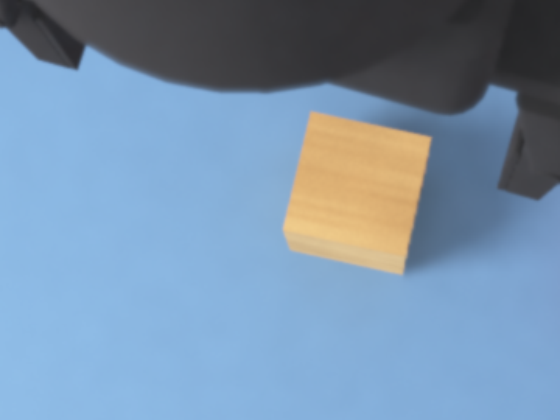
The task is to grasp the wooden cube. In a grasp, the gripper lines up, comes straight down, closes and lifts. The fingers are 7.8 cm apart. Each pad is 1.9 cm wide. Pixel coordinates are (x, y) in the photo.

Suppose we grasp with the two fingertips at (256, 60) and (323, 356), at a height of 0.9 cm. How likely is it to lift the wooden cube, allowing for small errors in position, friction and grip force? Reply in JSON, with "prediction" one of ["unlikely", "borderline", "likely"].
{"prediction": "borderline"}
